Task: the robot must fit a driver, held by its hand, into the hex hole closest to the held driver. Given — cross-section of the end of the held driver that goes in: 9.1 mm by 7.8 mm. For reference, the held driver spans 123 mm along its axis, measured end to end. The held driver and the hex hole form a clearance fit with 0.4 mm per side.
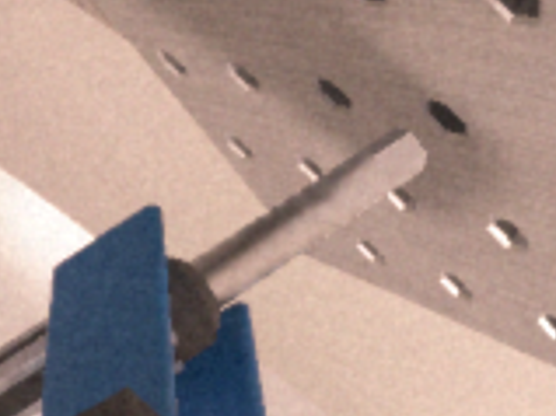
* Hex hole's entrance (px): [444, 120]
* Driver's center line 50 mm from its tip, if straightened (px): [234, 358]
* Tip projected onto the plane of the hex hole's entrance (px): [441, 109]
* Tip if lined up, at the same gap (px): [414, 158]

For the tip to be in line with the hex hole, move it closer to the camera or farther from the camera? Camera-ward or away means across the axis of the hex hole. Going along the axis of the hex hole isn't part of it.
Farther

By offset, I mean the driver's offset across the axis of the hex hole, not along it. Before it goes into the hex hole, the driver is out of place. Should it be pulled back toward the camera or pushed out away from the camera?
Pushed out

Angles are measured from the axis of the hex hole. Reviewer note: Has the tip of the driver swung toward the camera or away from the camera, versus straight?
The tip has swung 10.9° away from the camera.

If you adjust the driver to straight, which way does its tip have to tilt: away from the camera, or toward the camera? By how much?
Toward the camera, 10.9 degrees

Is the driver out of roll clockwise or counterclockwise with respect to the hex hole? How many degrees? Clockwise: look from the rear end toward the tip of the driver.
Unclear from this view: probably between 1.0° clockwise and 31.0° counterclockwise. A closer look or another angle would help.

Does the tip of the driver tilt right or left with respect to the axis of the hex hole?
Right

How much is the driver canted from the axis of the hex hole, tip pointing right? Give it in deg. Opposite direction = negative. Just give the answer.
+13.7
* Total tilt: 17.4°
